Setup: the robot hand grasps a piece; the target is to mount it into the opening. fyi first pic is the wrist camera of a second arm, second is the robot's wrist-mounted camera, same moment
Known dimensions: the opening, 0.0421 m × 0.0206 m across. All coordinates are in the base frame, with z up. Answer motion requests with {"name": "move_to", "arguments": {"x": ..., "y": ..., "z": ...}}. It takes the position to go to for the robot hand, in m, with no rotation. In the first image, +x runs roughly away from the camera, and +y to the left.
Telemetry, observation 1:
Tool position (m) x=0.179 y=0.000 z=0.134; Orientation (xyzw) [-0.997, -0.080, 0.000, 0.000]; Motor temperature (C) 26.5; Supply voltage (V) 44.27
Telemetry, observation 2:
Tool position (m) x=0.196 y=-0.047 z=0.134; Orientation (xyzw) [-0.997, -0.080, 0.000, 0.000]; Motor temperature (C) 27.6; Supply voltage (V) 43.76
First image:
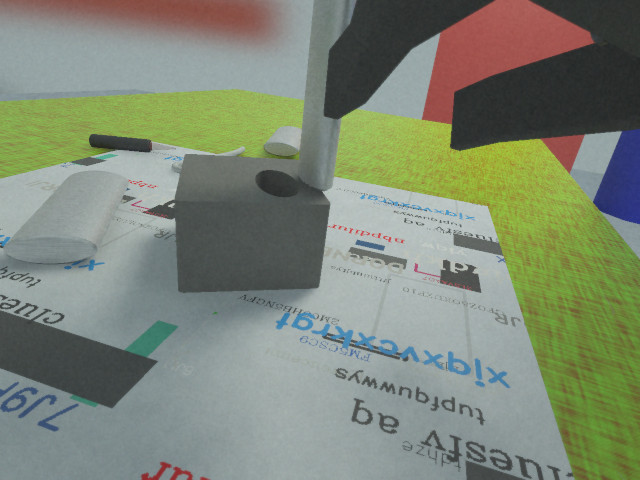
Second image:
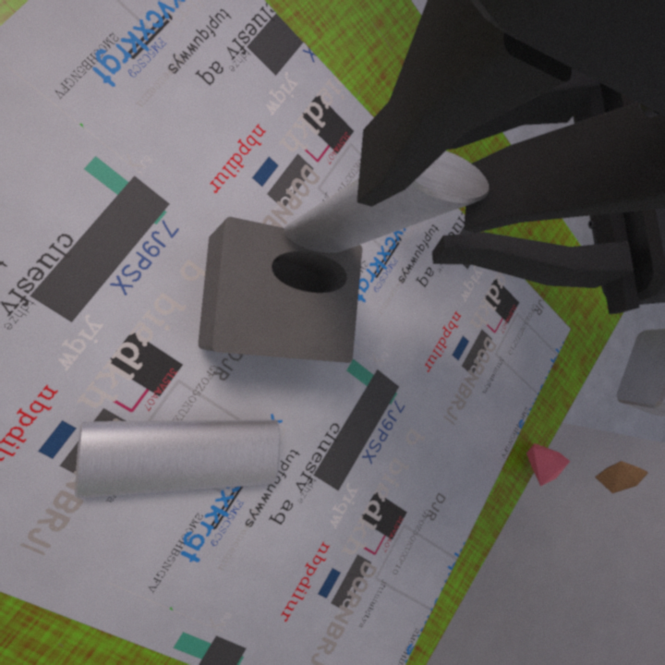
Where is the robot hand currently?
x=0.196 y=-0.047 z=0.134
